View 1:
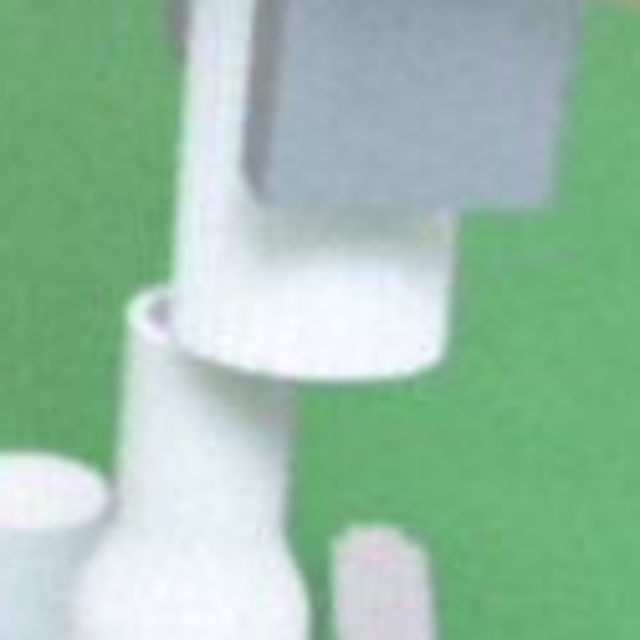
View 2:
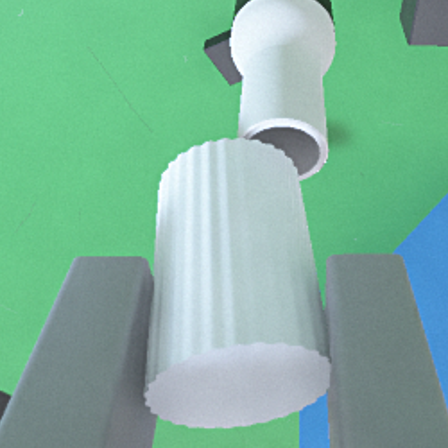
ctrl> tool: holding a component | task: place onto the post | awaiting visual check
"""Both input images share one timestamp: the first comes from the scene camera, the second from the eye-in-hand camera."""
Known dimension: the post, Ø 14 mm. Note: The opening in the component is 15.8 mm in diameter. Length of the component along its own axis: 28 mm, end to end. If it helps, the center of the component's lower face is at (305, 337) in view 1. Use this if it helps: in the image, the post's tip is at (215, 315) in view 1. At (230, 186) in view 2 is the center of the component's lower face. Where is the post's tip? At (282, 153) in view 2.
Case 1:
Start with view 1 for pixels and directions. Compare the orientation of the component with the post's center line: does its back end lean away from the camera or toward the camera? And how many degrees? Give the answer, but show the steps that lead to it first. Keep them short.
Leading end at (305, 337)
10 mm back along its center line: (317, 212)
If it were straight, that would be at (318, 217)
The difference has a component of 6.3 px away from the camera
At about 4.64 px/mm, that's 6.3 / 4.64 = 1.4 mm
Its back end leans asin(1.4 / 10) = 8° that way, so its leading end points toward the camera
Answer: 8 deg away
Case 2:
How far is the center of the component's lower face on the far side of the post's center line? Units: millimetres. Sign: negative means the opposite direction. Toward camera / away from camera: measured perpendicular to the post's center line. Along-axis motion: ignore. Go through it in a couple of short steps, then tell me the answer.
View 1: leading end at (305, 337), post at (215, 315)
View 2: leading end at (230, 186), post at (282, 153)
Let g be the gap along the axis, d the offset away from view 1's camera, and s the offset to the right in view 1
s ≈ 7.3 mm
In view 1 it looks -1.1 mm out along the axis: 0.92 g + 0.39 d - 0.01 s = -1.1
In view 2 it looks -8.0 mm across the axis (right is positive): 0.97 d - 0.22 s = -8.0
Solving: g = 1.7 mm, d = -6.6 mm
Answer: -6.6
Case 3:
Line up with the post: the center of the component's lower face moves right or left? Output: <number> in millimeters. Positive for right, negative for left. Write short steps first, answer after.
Leading end at (305, 337), post at (215, 315)
Gap along the axis ≈ 1.6 mm
Pushed straight on, it lands at (303, 356)
Its miss has a component of 91.7 px right
Scale that way ≈ 12.63 px/mm
Offset = 91.7 / 12.63 = 7.3 mm
Answer: -7.3
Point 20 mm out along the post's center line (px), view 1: (236, 76)
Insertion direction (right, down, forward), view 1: [-0.07, 0.86, 0.50]
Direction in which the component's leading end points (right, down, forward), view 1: [-0.07, 0.92, 0.38]
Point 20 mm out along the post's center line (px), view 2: (281, 280)
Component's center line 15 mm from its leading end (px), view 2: (235, 279)
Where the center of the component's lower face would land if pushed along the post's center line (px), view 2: (230, 178)
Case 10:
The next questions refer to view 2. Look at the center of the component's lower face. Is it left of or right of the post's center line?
Left
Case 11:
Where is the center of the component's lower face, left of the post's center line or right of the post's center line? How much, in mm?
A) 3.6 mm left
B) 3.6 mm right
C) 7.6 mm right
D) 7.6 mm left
D
